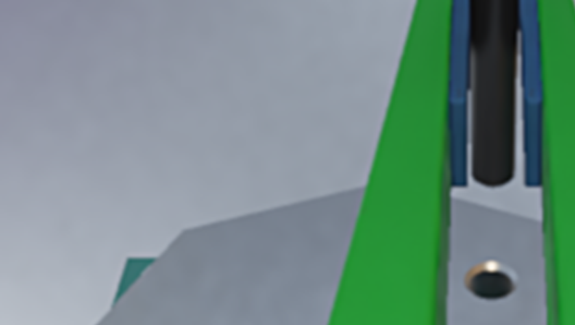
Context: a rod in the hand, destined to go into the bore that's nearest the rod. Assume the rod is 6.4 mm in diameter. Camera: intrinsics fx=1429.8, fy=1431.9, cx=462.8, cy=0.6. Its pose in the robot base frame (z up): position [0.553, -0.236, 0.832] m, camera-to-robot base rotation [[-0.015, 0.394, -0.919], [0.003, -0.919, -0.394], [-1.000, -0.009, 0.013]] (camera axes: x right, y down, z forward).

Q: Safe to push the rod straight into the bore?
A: Yes. It's lined up and straight, so slide it straight in.

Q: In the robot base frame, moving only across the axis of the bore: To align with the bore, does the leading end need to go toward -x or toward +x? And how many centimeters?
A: +x, 0.01 cm

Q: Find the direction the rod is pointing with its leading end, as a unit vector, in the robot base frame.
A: [-0.15, -0.99, 0.00]

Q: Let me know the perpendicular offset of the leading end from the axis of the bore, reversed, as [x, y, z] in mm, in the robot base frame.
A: [0.1, 0.0, 0.0]

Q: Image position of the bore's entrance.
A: (491,280)

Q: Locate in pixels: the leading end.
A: (492,178)

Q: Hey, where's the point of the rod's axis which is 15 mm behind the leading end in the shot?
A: (493,91)

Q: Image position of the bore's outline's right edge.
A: (513,281)

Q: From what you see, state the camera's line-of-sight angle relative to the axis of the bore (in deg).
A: 48°

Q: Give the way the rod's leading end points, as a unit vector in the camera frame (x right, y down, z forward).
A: [0.00, 0.85, 0.52]

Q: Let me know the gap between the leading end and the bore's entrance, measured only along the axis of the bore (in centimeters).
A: 1.90 cm

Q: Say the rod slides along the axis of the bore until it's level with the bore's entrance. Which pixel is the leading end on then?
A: (491,280)
